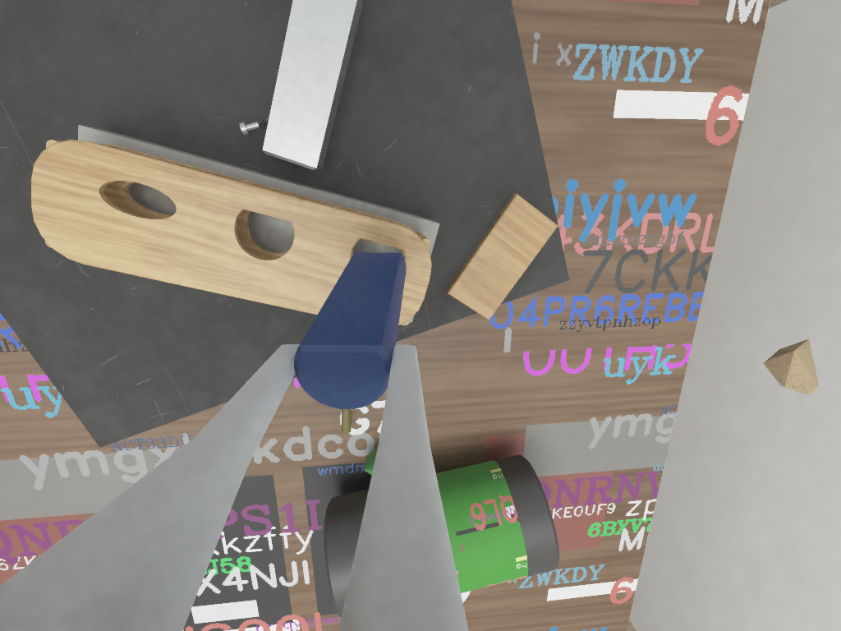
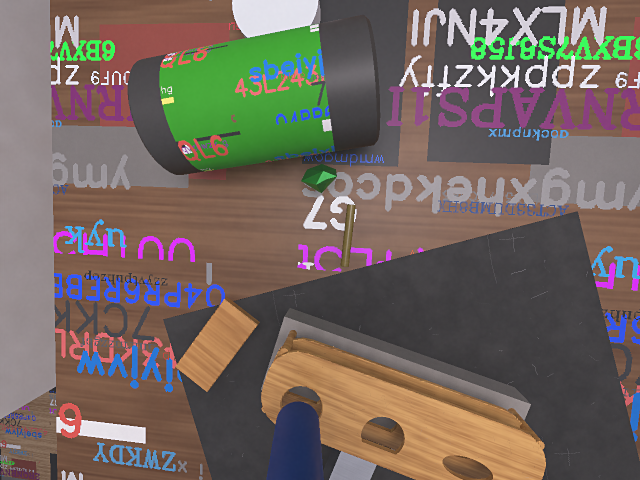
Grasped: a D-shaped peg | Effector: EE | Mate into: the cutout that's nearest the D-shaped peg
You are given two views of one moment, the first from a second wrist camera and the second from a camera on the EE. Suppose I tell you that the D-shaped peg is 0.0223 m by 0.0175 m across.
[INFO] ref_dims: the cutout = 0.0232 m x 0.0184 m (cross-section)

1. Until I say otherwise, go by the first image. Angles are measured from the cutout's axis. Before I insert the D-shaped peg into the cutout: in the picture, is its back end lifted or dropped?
Dropped

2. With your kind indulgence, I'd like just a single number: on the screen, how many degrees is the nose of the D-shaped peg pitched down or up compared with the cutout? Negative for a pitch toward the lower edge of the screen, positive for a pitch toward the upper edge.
+6.1°

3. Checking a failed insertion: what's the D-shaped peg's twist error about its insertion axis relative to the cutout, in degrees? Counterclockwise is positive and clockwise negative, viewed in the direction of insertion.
15.8°

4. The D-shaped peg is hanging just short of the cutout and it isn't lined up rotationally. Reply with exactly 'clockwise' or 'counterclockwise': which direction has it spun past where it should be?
counterclockwise

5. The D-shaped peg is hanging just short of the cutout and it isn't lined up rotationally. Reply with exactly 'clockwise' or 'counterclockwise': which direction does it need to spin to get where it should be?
clockwise

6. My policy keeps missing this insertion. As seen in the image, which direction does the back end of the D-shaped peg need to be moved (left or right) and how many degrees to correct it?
Right, 7.5 degrees
